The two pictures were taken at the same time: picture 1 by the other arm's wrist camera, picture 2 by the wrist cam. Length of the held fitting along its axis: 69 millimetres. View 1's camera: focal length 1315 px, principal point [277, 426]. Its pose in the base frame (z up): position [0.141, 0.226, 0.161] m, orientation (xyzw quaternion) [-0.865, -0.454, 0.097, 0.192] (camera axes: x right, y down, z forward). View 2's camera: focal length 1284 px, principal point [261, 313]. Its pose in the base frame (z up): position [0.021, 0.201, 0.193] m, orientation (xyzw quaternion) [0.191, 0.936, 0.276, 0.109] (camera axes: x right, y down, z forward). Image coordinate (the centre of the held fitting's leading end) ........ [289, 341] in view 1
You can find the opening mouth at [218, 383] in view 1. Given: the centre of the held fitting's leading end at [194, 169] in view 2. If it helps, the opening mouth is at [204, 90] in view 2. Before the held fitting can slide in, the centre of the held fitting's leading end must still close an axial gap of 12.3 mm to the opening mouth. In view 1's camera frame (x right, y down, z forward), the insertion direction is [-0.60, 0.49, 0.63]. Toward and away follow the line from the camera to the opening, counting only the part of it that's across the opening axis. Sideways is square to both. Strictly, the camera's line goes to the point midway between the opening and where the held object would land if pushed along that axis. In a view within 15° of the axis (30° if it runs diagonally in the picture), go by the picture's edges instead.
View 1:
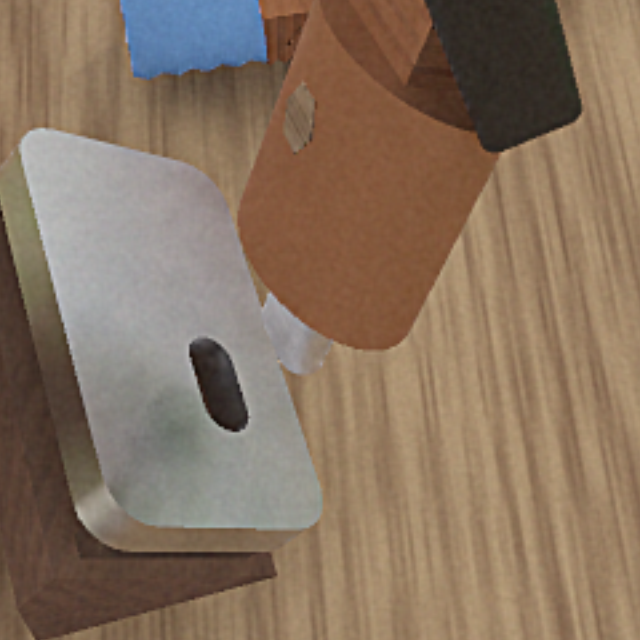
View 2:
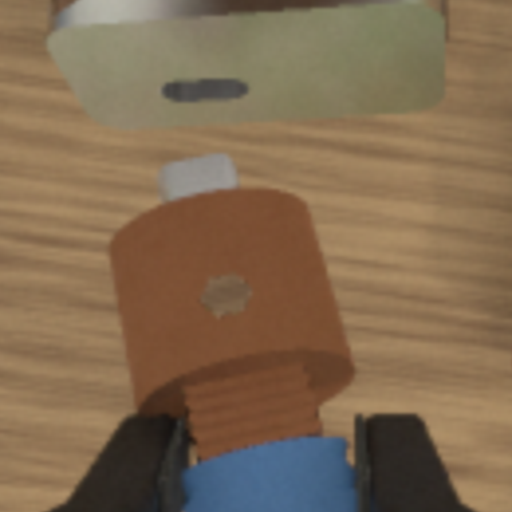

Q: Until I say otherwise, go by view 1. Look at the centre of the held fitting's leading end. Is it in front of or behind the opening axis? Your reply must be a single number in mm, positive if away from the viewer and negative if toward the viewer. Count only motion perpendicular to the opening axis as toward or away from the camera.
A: 0

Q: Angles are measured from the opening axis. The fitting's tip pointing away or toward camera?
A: away

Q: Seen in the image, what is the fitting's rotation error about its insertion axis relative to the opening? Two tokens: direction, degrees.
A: clockwise 6

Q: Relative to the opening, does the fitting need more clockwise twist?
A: No.

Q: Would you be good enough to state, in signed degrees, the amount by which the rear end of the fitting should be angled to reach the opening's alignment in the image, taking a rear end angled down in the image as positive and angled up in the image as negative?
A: +20°

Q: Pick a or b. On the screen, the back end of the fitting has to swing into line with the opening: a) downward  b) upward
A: a

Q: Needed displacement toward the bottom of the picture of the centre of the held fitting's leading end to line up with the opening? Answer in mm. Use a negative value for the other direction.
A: -2

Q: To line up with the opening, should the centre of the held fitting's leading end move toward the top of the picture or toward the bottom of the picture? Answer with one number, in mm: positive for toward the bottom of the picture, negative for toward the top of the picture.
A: -2
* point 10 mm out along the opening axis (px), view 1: [267, 340]
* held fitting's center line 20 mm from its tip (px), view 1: [349, 204]
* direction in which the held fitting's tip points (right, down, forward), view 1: [-0.31, 0.69, 0.65]
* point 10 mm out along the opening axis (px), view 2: [203, 151]
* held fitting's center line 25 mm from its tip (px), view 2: [226, 305]
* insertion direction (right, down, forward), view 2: [0.01, -0.95, 0.30]
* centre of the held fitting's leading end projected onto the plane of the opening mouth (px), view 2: [196, 94]
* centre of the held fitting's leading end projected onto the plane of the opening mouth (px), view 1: [228, 394]
